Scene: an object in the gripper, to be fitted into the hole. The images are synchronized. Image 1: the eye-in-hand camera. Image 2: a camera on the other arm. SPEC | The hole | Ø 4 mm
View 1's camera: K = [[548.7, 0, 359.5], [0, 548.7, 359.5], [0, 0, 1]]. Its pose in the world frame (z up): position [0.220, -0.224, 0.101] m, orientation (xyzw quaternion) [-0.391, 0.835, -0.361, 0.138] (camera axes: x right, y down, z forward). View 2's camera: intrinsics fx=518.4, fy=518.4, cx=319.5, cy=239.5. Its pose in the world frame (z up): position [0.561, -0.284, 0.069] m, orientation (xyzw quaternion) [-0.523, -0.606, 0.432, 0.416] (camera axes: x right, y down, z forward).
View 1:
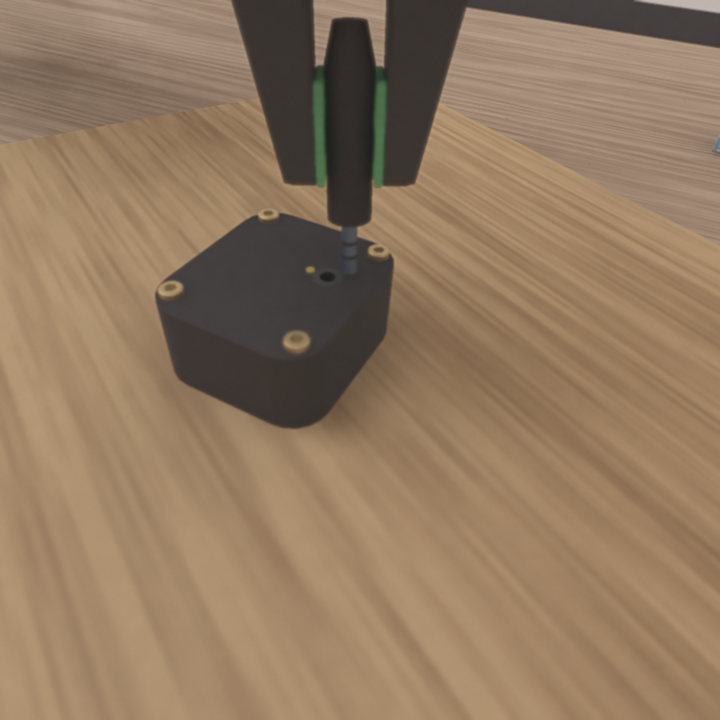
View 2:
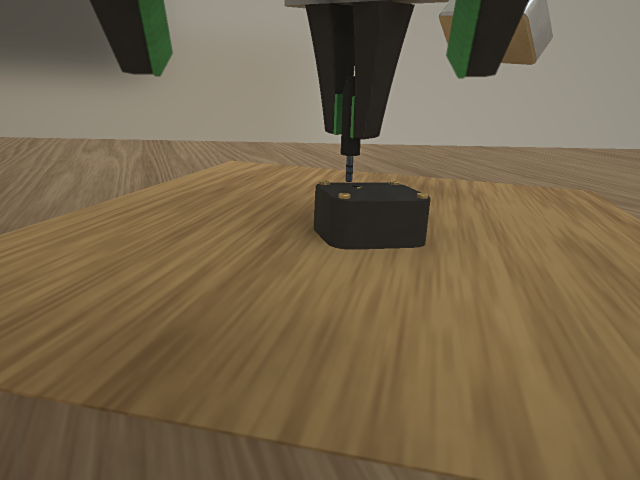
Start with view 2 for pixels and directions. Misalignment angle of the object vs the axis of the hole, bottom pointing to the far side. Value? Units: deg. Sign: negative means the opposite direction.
4

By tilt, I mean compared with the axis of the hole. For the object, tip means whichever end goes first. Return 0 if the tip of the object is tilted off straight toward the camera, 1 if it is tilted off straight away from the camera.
1

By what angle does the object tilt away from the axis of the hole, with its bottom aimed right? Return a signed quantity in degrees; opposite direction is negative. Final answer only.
1

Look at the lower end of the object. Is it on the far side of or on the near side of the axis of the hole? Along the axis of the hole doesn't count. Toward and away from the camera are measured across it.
far side

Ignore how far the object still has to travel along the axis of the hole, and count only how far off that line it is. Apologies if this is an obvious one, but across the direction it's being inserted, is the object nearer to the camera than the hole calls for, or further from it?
further

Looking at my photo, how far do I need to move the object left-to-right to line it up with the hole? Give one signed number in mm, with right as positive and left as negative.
+3.7 mm

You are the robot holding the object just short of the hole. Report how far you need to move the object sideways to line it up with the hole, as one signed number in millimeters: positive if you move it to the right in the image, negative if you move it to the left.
+3.7 mm
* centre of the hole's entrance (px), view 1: (327,276)
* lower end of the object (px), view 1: (349,272)
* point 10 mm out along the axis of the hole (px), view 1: (328,240)
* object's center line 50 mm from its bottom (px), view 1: (349,27)
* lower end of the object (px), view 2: (348,181)
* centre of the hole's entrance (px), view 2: (355,186)
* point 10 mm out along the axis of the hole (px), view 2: (357,166)
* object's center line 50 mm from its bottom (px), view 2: (353,78)
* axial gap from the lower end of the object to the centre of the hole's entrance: 1.6 mm
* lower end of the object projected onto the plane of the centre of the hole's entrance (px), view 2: (348,184)
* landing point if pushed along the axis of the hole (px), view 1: (349,278)

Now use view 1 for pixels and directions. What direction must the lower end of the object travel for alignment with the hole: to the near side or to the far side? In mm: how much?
far side, 0.1 mm
